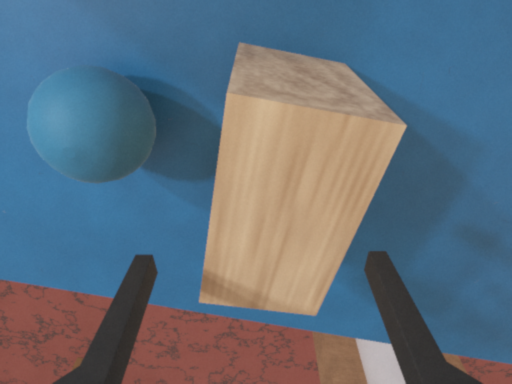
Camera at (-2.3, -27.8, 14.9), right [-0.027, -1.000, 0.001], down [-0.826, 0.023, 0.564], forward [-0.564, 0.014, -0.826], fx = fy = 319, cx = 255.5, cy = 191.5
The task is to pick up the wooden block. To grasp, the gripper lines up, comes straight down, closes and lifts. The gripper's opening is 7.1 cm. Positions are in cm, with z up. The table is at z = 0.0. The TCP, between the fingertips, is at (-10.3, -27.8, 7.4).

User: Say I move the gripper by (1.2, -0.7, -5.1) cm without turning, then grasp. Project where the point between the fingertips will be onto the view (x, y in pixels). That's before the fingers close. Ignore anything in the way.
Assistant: (274, 158)

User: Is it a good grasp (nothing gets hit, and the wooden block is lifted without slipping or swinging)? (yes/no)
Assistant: yes

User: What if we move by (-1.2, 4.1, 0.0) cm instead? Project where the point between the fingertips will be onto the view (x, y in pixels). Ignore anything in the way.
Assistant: (147, 288)

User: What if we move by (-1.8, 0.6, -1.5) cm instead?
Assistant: (247, 266)
